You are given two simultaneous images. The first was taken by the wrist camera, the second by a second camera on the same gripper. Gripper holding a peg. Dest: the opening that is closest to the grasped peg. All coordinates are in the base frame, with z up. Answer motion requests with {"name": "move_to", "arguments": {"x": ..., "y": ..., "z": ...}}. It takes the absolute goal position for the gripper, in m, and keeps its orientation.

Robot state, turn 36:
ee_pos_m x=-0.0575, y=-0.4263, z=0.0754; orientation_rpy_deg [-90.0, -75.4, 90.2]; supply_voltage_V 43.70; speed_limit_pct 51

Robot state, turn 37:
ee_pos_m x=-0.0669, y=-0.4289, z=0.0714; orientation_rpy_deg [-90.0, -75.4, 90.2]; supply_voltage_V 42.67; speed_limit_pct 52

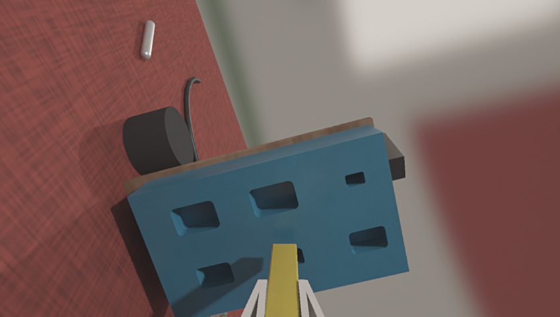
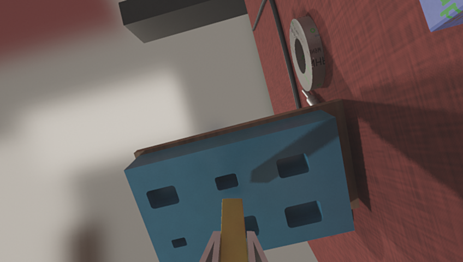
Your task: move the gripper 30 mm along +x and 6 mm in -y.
{"name": "move_to", "arguments": {"x": -0.0369, "y": -0.4349, "z": 0.0714}}
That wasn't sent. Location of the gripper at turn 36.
x=-0.0575, y=-0.4263, z=0.0754
